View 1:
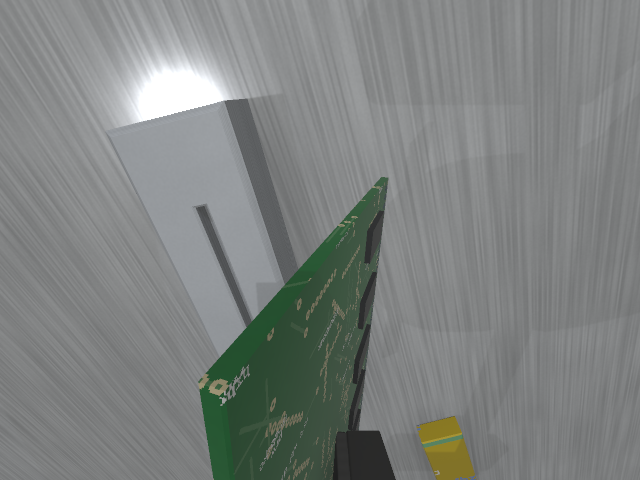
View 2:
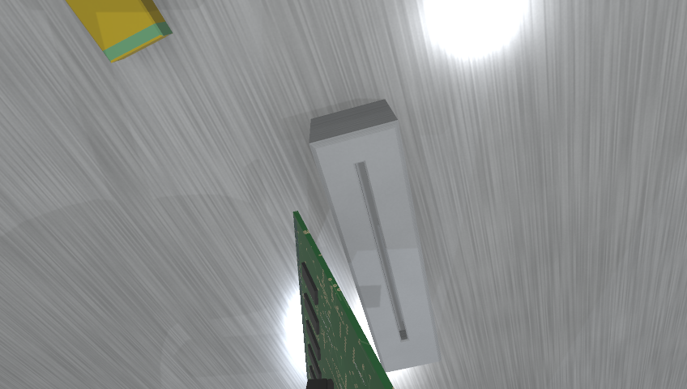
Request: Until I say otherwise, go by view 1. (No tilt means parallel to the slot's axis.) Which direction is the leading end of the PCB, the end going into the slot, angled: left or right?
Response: right
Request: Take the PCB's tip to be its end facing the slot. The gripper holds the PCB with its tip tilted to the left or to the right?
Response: The tip is tilted to the right.
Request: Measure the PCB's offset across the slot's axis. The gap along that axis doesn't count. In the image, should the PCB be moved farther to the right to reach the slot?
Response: No
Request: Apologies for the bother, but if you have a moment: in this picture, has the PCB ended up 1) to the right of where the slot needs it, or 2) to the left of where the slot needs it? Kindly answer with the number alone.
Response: 1
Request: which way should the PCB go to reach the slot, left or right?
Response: left
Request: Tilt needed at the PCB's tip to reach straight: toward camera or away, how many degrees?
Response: Toward, 3°
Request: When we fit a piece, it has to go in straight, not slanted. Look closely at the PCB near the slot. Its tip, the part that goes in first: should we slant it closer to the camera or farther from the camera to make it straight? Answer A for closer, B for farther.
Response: A
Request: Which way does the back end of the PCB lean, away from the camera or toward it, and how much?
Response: Toward the camera, 3 degrees.
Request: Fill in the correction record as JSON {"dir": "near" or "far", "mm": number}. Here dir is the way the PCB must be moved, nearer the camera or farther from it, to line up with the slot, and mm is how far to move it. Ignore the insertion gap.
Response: {"dir": "far", "mm": 11.2}
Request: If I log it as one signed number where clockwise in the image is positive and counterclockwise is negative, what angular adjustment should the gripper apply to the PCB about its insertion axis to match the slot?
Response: -14°
